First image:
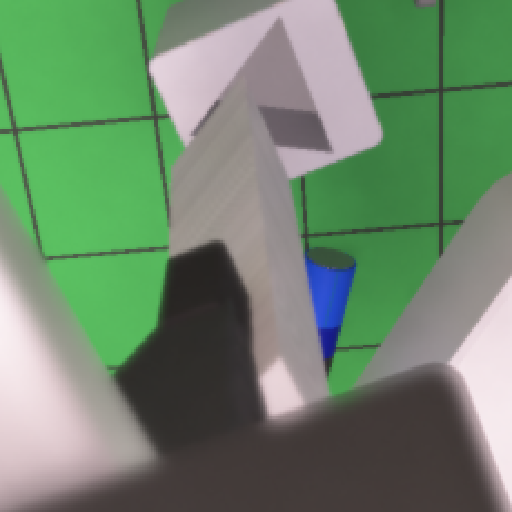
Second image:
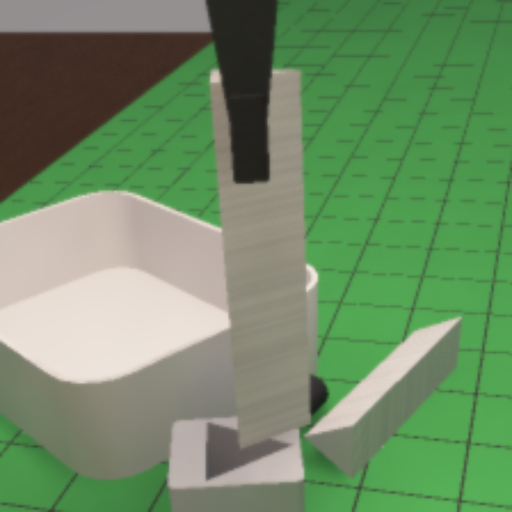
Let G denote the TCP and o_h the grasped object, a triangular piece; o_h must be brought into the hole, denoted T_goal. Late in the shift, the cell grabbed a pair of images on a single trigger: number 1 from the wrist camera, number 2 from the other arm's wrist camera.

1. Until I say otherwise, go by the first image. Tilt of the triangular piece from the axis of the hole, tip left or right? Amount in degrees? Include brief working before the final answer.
Tip at [234, 140]
50 mm back along its center line: [247, 268]
If it were straight, that would be at [231, 241]
The difference has a component of 14.4 px right
At about 6.24 px/mm, that's 14.4 / 6.24 = 2.3 mm
Its tail end leans asin(2.3 / 50) = 3° that way, so its tip points left
Final answer: 3° left
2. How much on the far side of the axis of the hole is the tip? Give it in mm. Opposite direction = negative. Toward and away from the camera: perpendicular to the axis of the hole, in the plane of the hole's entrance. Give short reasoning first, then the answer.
The first image: tip at [234, 140], hole at [267, 102]
The second image: tip at [263, 427], hole at [235, 448]
Let g be the gap along the axis, d the offset away from the first image's camera, and s the offset to the right in the first image
s ≈ -6.8 mm
In the first image it looks 6.9 mm out along the axis: 0.28 g + 0.96 d + 0.06 s = 6.9
In the second image it looks 5.6 mm out along the axis: 0.81 g + 0.53 d + 0.23 s = 5.6
Solving: g = 4.8 mm, d = 6.2 mm
Final answer: 6.2
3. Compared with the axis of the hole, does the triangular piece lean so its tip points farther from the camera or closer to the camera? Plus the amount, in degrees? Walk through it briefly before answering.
If it were straight, the triangular piece would be seen about 18° from end-on
It's seen about 24° from end-on
Its tail end leans 24 - 18 = 6° farther from the camera, so its tip points closer to the camera
Final answer: 6° closer
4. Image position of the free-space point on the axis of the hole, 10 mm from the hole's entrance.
[268, 117]
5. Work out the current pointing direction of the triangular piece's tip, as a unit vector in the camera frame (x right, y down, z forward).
[-0.05, -0.59, 0.81]
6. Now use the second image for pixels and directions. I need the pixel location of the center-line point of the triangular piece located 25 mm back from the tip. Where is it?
[257, 347]
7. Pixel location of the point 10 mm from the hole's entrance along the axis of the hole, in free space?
[232, 420]
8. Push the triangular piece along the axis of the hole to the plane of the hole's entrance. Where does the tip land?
[263, 440]
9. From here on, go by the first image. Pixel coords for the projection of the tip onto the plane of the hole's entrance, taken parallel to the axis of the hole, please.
[234, 133]
